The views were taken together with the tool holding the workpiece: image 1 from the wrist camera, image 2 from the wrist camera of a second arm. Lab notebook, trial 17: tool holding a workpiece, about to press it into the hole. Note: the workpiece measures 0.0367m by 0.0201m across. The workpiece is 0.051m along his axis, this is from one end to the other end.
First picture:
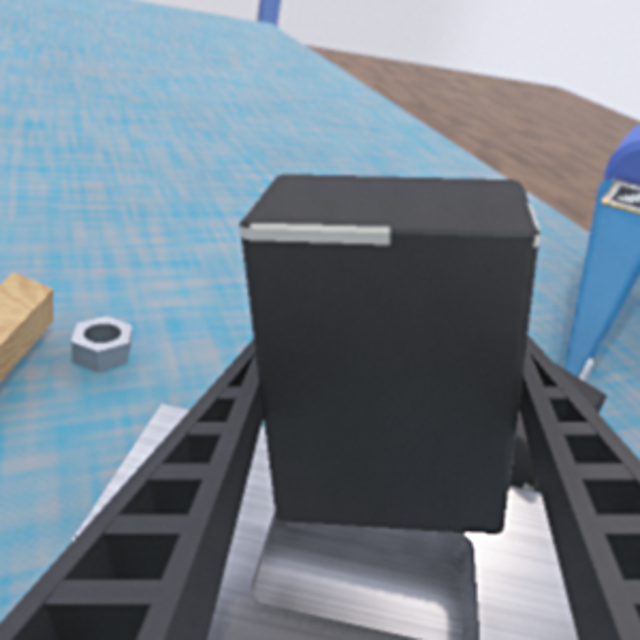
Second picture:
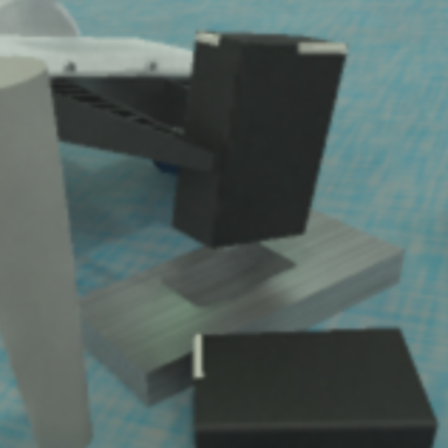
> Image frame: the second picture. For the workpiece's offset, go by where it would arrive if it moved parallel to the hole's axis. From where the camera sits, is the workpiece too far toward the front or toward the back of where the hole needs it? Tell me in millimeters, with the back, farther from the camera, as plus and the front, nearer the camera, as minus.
-3.2 mm
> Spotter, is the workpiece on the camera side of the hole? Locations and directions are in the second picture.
Yes
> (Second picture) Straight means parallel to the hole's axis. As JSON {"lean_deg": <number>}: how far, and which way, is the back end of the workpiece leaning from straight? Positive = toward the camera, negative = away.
{"lean_deg": -8.7}
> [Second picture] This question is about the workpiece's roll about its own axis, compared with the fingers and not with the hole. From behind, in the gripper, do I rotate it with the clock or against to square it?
against
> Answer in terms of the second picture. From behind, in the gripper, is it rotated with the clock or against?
with
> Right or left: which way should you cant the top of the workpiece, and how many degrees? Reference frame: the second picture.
Left, 9.9 degrees
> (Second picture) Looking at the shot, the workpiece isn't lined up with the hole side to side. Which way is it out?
Right
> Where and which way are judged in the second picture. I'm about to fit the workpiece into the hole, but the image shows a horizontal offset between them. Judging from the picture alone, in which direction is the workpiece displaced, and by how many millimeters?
Right, 3.0 mm.
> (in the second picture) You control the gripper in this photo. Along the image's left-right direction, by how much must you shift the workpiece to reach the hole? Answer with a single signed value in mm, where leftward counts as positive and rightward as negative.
+3.0 mm
